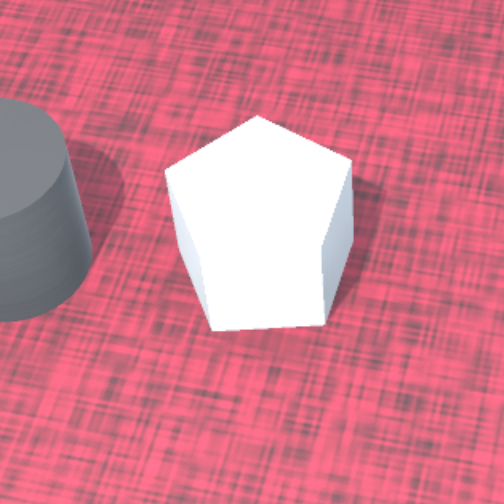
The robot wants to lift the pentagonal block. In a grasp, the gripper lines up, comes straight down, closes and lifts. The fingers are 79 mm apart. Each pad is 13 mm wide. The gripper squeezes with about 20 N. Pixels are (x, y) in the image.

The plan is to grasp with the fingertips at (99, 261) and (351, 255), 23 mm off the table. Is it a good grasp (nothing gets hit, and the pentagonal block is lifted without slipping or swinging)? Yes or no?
Yes
